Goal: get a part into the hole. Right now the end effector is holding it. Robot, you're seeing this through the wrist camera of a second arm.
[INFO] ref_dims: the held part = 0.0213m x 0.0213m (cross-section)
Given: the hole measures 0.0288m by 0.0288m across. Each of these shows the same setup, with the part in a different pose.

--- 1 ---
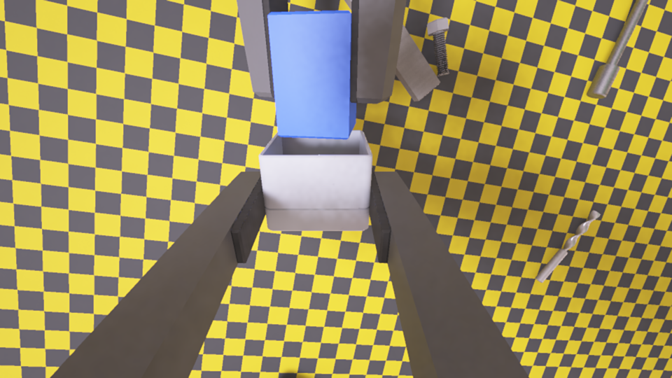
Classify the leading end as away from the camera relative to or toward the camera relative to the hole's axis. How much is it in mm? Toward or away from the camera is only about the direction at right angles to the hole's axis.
away, 4.5 mm
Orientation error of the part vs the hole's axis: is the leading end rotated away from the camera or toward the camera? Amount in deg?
0°
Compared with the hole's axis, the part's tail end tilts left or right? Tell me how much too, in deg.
0°
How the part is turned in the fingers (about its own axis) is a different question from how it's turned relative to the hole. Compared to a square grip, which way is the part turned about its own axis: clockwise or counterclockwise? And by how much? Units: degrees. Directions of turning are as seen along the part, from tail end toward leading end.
counterclockwise, 16°
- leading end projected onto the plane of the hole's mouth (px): x=320, y=137
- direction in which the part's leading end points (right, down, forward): [0.00, 0.91, 0.42]

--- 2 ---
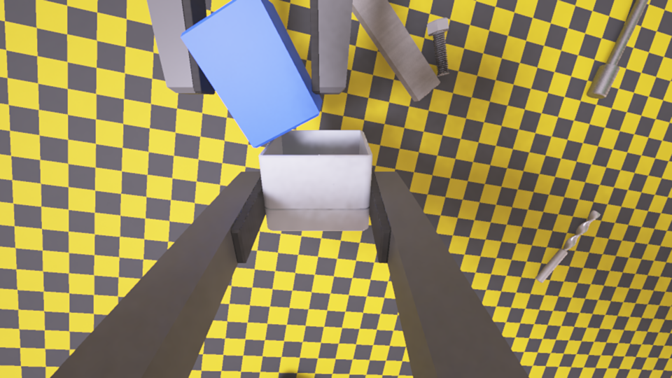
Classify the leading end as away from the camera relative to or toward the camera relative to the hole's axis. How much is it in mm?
away, 1.0 mm
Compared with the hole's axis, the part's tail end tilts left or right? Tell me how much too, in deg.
left, 27°
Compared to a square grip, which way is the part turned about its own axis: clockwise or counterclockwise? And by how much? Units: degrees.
0°
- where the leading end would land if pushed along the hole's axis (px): x=293, y=140
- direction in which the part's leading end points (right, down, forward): [0.45, 0.80, 0.39]

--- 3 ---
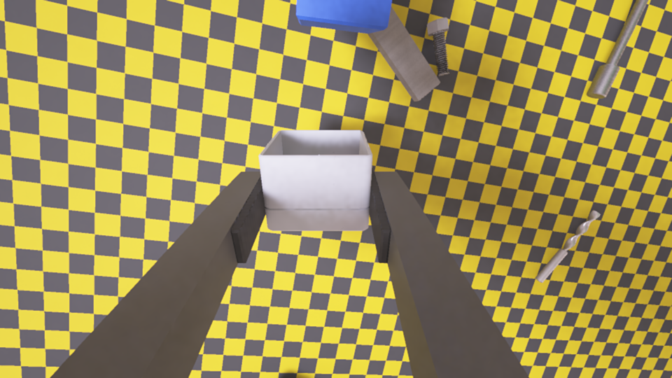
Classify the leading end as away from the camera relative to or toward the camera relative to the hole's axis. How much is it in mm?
toward, 2.3 mm
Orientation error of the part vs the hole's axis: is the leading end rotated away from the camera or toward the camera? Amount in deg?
away, 2°
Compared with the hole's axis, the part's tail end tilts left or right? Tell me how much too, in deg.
right, 6°
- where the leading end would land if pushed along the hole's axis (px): x=338, y=142
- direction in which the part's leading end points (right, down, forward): [-0.10, 0.89, 0.44]

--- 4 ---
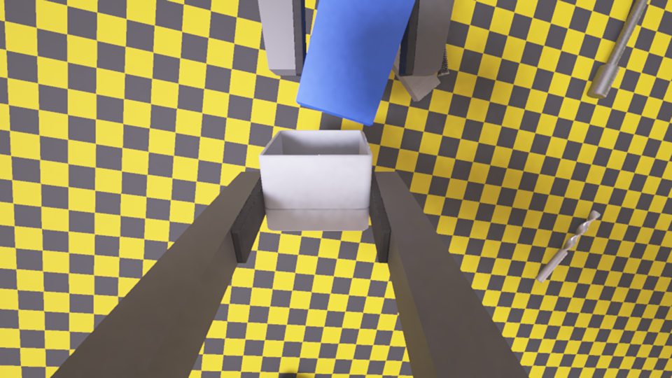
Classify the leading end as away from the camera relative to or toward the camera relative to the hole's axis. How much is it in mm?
toward, 0.9 mm
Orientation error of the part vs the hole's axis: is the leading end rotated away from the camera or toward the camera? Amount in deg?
toward, 2°
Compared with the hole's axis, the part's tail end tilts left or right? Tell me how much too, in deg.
right, 17°
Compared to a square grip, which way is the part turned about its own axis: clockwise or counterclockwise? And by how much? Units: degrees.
0°
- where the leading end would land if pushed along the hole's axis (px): x=334, y=141
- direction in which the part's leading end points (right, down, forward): [-0.29, 0.89, 0.35]

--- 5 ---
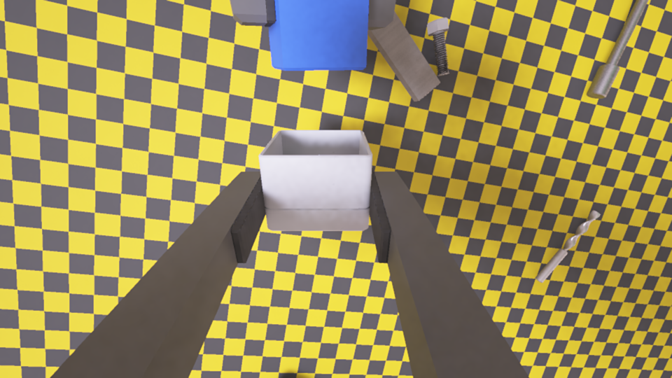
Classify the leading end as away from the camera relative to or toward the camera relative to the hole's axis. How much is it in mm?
toward, 2.2 mm
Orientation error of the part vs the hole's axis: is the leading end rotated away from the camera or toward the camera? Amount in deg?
0°
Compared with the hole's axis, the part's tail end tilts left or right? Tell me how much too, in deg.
0°
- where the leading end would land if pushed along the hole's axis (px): x=317, y=142
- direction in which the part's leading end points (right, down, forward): [0.00, 0.91, 0.42]

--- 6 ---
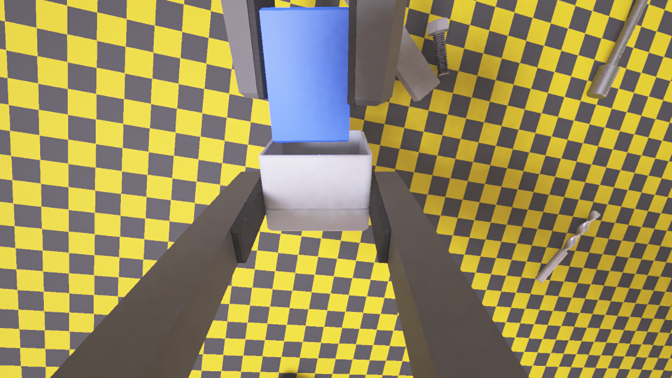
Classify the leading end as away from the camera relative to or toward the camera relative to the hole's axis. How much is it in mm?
toward, 0.1 mm
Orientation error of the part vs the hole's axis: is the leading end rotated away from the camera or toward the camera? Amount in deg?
0°
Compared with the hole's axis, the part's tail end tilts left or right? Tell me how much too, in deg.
0°
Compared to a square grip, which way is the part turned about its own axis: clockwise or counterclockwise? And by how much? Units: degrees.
counterclockwise, 26°
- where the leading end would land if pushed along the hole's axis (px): x=313, y=141
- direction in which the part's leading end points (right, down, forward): [0.01, 0.91, 0.42]
